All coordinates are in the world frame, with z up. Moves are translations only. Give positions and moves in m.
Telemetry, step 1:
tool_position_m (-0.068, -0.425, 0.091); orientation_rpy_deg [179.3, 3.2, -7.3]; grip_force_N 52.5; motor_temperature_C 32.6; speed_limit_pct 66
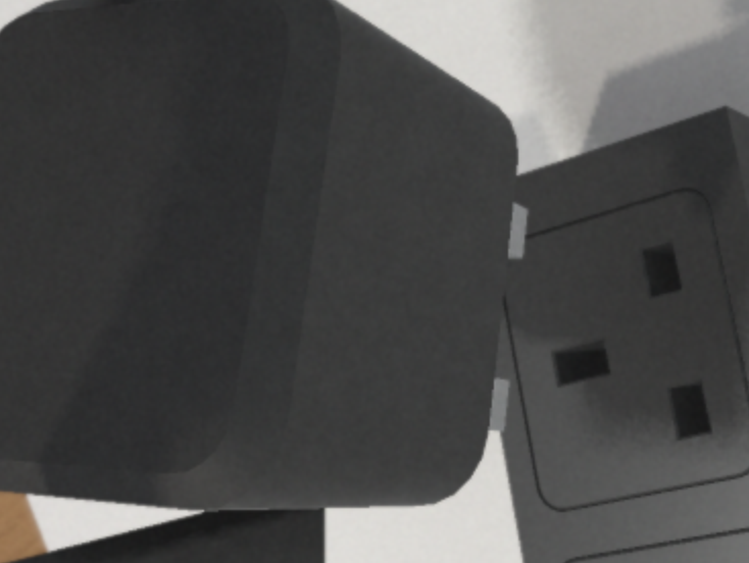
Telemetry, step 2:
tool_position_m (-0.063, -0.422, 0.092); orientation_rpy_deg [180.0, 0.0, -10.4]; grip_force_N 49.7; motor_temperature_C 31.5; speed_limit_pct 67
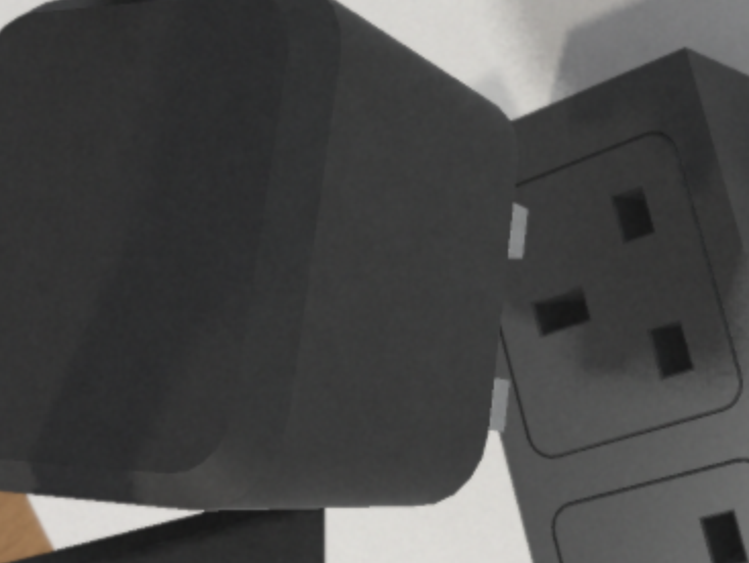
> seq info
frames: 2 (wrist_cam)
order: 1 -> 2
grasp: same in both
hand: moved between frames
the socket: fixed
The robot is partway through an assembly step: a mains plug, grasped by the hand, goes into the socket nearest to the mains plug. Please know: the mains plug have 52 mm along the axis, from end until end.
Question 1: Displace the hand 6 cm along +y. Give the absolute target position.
(-0.063, -0.362, 0.092)

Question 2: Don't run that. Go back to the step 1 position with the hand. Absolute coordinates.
(-0.068, -0.425, 0.091)

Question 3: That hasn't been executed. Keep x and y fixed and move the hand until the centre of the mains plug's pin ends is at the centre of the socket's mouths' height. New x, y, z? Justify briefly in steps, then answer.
Now at (-0.063, -0.422, 0.092)
Move by (0.000, 0.000, -0.035)
x: -0.063 + 0.000 = -0.063
y: -0.422 + 0.000 = -0.422
z: 0.092 - 0.035 = 0.057
Answer: (-0.063, -0.422, 0.057)

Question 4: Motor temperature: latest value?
31.5 C
